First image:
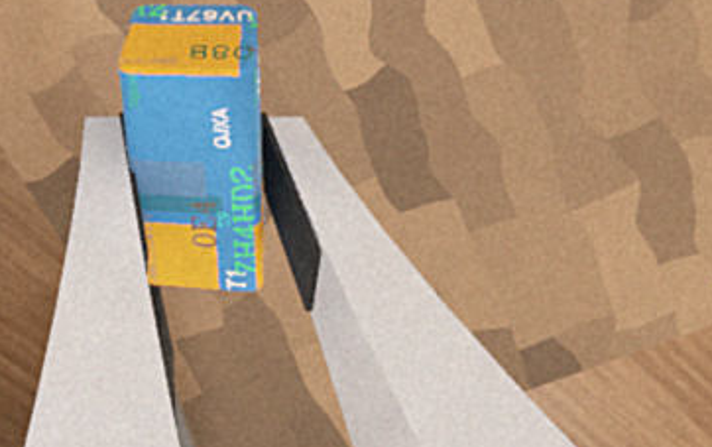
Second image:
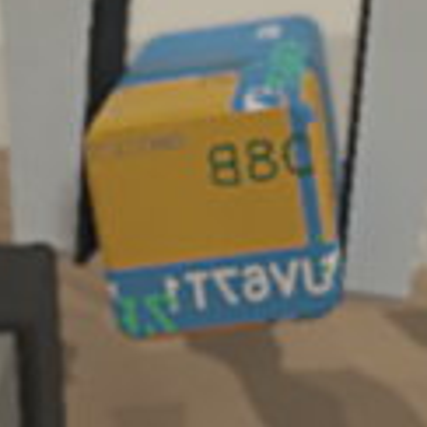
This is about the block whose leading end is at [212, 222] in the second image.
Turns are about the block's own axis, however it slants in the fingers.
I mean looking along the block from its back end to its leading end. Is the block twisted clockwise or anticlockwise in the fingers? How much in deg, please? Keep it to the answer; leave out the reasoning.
13.6° clockwise
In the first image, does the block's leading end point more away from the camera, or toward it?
away
